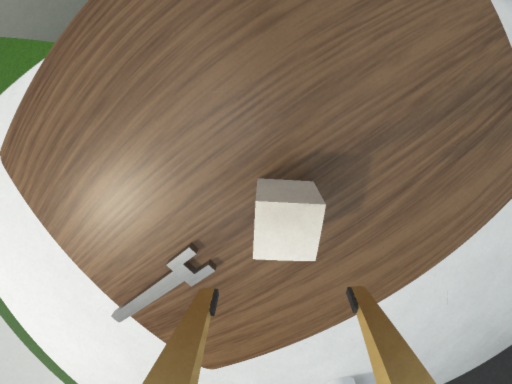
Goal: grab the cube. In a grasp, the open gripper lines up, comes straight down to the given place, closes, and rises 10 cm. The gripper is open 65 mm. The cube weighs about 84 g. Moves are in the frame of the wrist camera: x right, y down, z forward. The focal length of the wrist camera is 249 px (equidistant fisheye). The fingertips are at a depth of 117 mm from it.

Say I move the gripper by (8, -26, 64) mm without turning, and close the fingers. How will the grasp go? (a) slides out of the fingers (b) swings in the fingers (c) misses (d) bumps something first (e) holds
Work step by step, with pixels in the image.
Open fingertips: (241, 224) and (329, 223)
Their height above the table: 29 mm
Way in: clear.
The fingers overlap it by 16 mm from their tips.
Width at the pads: 45 mm
Once gripped, the pads press on it head-on.
Weight: about 84 g
Center of mass: (285, 218), 2 mm horizontally from the middle of where it's gripped
The pads can hold that.
Answer: e

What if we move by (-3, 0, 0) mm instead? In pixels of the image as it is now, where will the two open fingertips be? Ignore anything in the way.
(212, 291) and (340, 290)

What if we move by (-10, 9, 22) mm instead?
(207, 290) and (316, 291)
